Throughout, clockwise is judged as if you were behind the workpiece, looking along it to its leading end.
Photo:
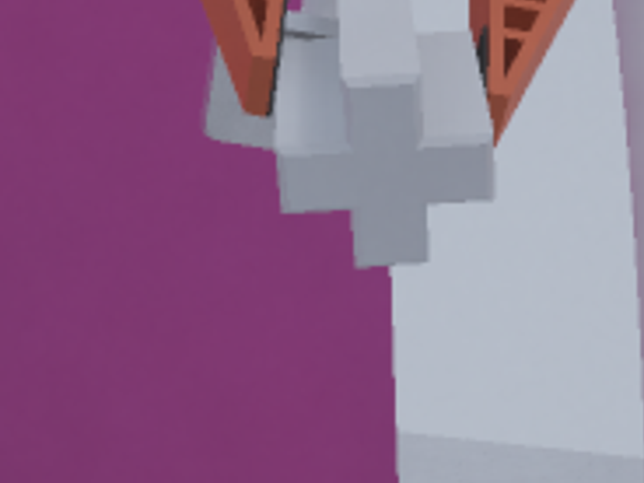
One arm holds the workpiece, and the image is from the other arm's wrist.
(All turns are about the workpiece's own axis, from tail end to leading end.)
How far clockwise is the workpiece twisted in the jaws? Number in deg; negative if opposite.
13.0
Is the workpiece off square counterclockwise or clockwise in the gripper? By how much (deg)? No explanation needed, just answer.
Clockwise, 13.0°
